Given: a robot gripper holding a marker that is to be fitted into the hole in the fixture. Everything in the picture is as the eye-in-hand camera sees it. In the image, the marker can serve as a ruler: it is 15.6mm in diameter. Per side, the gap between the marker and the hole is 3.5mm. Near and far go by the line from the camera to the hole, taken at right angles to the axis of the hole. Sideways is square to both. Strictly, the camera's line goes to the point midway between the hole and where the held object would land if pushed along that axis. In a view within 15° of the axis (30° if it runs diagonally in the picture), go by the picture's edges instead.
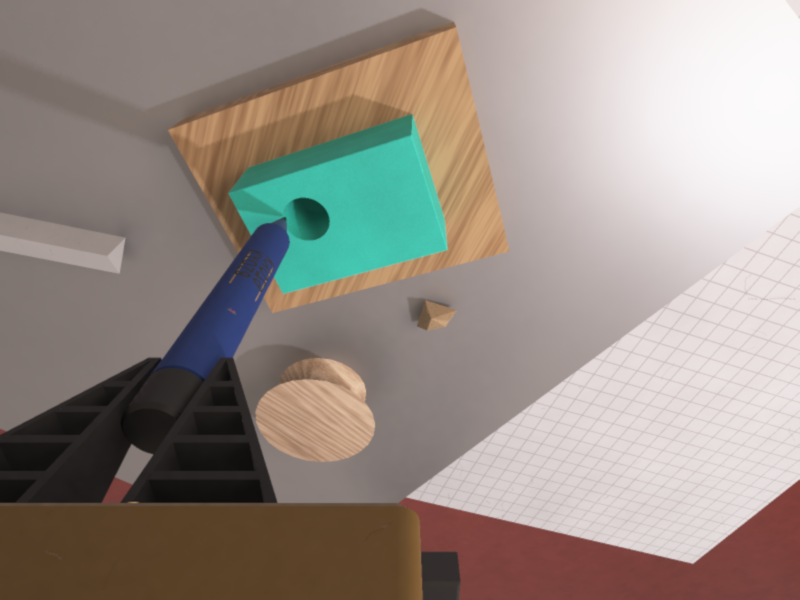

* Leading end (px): x=284, y=218
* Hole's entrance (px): x=306, y=219
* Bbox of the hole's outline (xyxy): [282, 197, 329, 240]
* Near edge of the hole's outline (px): x=315, y=200
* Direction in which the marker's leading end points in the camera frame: [0.00, -0.46, 0.89]
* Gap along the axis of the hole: 2.3 mm
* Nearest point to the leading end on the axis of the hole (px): x=305, y=221
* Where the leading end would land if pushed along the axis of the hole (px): x=285, y=216

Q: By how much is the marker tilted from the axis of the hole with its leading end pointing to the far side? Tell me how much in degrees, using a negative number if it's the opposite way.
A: 7

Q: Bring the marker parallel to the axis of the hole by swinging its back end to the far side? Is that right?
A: Yes
